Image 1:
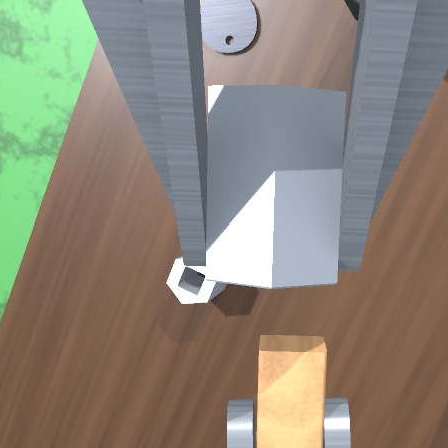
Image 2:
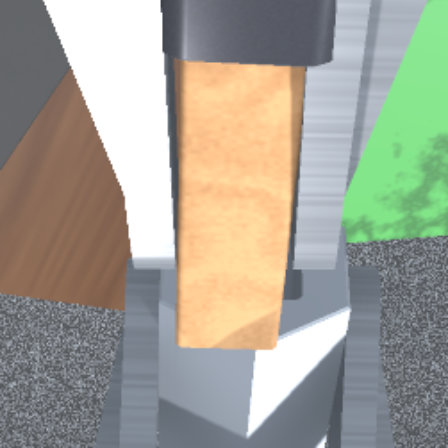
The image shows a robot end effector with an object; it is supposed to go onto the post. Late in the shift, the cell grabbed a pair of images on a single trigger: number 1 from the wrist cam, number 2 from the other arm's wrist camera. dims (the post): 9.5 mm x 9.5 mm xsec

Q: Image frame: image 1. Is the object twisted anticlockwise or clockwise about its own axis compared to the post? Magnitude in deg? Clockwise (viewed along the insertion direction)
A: 0 degrees
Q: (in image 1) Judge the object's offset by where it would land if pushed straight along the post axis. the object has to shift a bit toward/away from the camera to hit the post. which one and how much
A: toward, 12.4 mm
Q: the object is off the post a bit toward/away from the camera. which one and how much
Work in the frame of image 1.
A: away, 12.4 mm
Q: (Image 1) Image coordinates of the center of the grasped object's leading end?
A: (271, 276)
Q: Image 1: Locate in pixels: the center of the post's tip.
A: (292, 343)
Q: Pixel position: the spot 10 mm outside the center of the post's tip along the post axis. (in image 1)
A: (294, 274)
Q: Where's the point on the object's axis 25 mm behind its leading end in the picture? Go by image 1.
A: (276, 115)
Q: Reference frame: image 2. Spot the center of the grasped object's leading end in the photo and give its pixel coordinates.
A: (255, 262)
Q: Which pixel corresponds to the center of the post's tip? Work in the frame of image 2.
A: (226, 308)
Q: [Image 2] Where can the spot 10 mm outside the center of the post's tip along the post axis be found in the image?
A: (222, 369)
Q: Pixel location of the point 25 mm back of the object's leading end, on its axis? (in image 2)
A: (243, 395)
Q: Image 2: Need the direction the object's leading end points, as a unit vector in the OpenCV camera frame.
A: [0.10, -0.60, -0.79]
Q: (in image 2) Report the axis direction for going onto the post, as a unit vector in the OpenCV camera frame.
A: [0.10, -0.60, -0.79]
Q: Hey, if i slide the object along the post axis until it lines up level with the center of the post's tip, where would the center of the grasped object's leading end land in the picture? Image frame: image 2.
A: (259, 213)
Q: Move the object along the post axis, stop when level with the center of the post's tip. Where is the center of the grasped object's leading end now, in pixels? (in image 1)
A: (270, 323)
